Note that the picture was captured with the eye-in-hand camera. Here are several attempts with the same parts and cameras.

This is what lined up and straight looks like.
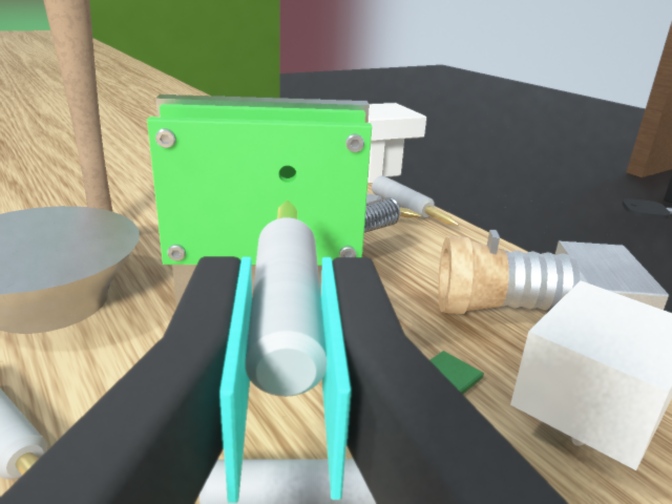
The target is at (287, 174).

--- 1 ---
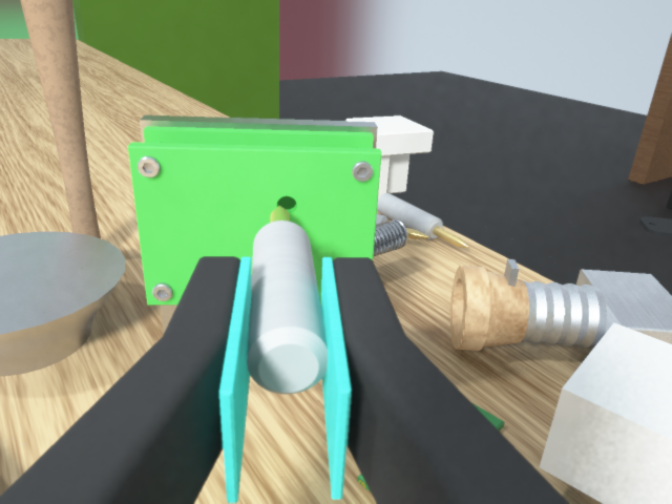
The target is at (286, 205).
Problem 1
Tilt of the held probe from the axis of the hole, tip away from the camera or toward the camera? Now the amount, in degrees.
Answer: Away, 1°
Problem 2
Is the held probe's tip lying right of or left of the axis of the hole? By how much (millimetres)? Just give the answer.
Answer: Left, 2.1 mm

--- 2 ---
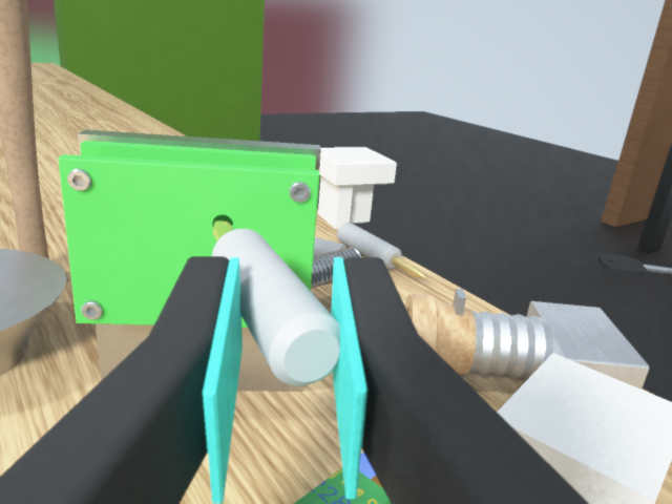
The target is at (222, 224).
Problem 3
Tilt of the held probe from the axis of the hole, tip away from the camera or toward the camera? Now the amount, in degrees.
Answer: Away, 7°
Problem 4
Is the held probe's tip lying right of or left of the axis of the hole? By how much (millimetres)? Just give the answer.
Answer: Left, 1.9 mm
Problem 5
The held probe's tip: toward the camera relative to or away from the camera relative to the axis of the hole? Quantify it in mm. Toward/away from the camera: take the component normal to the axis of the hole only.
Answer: Toward, 0.3 mm

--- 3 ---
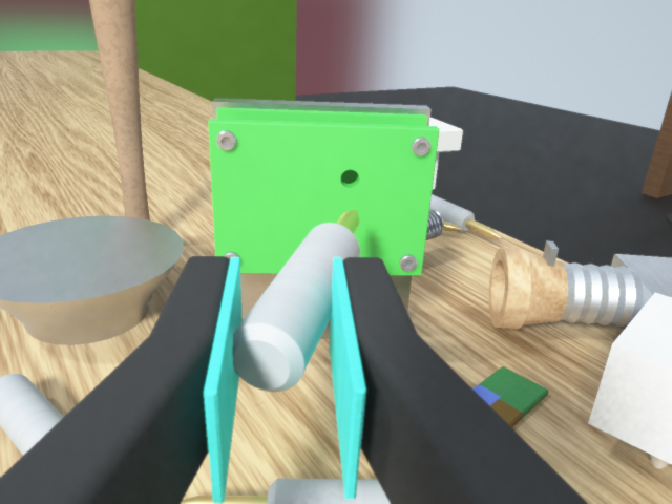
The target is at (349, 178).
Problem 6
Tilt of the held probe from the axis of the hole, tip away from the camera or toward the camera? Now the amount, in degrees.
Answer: Away, 5°
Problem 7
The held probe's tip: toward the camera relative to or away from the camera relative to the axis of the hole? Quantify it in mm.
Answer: Away, 4.2 mm

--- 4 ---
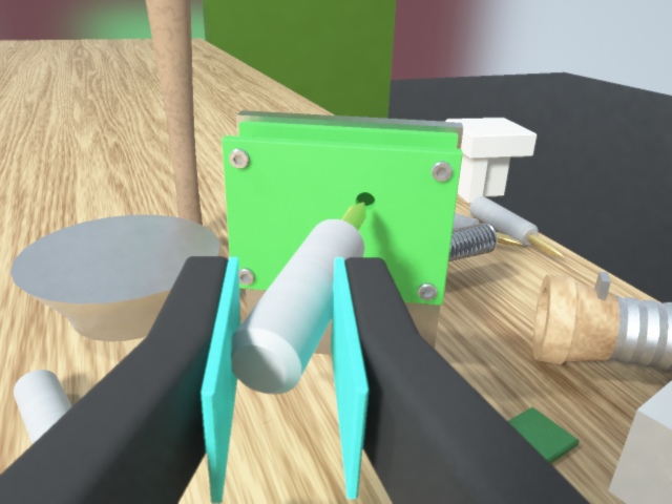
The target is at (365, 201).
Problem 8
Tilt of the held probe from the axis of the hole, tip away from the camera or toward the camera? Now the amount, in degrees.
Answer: Toward, 2°
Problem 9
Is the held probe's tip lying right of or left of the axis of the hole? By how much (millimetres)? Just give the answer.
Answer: Left, 0.4 mm
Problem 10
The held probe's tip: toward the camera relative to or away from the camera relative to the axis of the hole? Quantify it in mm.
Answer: Toward, 2.1 mm

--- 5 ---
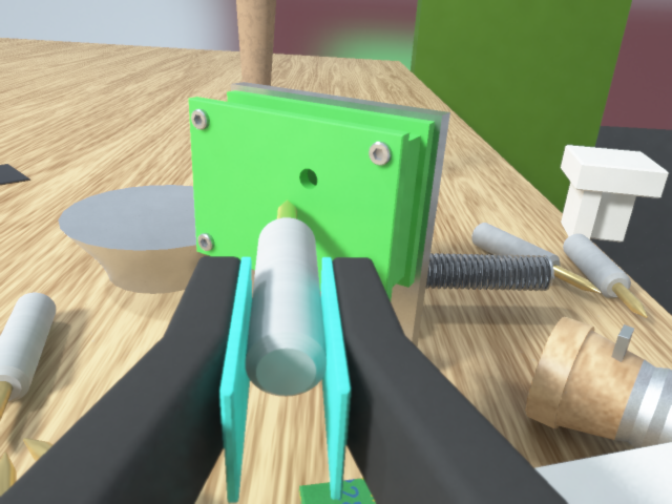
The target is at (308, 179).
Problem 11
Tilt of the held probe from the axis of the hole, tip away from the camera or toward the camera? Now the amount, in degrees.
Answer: Away, 28°
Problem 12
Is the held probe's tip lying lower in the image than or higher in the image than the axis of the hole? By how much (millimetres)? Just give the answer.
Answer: Lower, 3.3 mm
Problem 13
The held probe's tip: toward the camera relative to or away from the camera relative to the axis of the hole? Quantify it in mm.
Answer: Away, 10.0 mm
